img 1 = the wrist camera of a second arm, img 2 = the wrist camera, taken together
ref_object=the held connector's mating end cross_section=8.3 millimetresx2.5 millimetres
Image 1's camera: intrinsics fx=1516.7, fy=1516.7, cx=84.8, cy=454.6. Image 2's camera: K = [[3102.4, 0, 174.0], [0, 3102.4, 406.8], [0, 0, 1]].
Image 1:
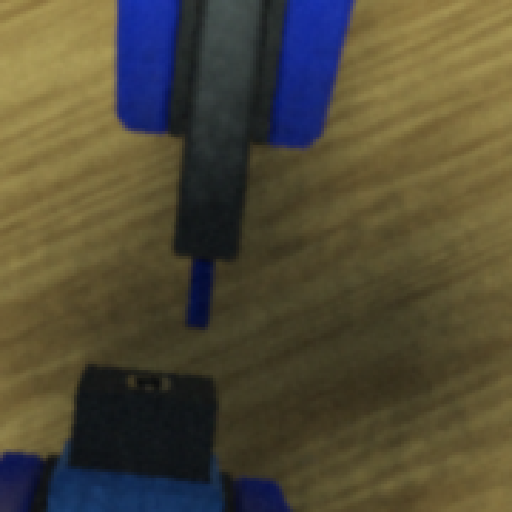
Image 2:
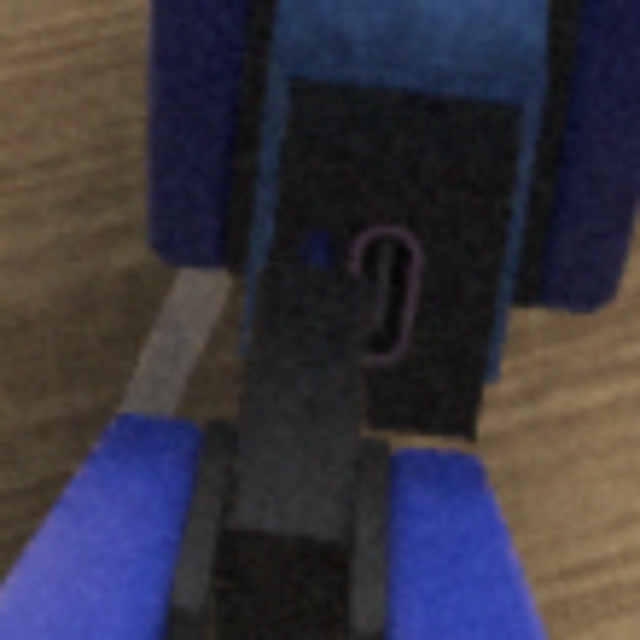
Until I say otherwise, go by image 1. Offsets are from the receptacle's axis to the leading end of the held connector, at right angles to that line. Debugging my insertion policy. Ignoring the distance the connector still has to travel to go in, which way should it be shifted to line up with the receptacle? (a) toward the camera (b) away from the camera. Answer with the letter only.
b

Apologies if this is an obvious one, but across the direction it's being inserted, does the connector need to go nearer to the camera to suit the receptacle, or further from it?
further
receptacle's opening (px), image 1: x=148, y=382
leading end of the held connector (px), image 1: x=196, y=324
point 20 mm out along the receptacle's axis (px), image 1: x=169, y=191
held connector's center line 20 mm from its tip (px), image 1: x=218, y=124
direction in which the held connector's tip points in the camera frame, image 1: [-0.09, 0.98, 0.20]
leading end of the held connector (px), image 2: x=314, y=287
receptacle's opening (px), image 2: x=381, y=295
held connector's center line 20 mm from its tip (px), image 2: x=292, y=478
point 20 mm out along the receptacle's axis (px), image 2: x=366, y=479
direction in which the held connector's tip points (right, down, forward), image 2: [0.10, -0.55, 0.83]
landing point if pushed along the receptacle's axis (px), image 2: x=321, y=227
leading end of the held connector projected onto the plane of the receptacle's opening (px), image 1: x=188, y=393

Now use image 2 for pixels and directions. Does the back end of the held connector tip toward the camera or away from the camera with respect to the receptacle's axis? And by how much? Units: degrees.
0°

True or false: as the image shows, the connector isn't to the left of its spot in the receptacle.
False

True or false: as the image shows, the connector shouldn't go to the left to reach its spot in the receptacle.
True
